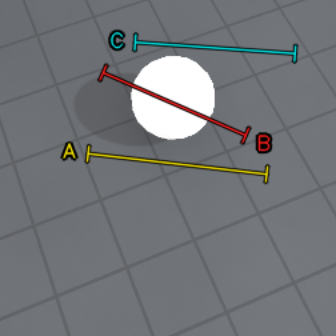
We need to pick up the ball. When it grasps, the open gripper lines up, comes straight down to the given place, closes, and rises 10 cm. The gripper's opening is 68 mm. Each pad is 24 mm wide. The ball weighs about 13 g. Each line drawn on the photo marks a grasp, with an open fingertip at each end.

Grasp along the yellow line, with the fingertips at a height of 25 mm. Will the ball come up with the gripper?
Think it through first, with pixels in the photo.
Open fingertips: (88, 153) and (266, 174)
Way in: clear.
Between the pads: nothing. They close 4 mm to the side of it.
Answer: No
